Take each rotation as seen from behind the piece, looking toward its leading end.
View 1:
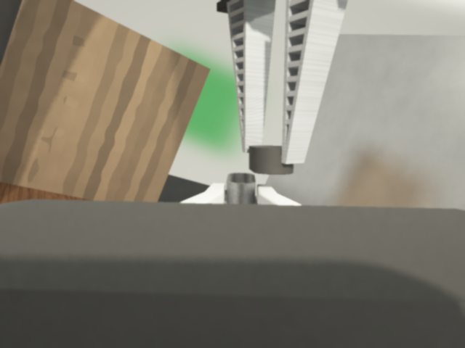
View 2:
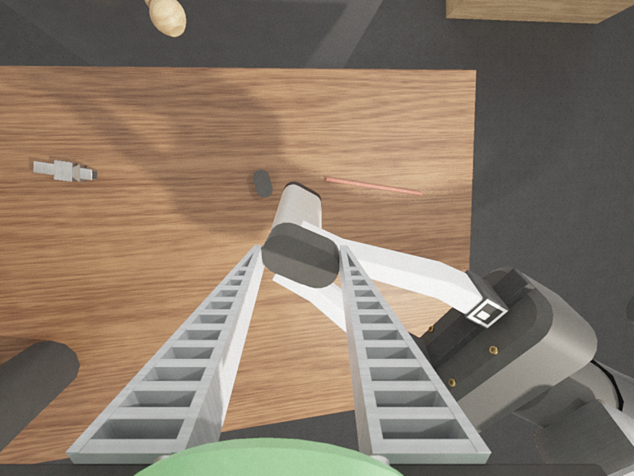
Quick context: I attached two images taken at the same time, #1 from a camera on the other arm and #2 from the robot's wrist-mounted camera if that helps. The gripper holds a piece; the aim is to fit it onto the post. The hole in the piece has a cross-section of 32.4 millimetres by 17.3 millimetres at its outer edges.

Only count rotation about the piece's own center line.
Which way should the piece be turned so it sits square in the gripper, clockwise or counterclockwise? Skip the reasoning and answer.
counterclockwise
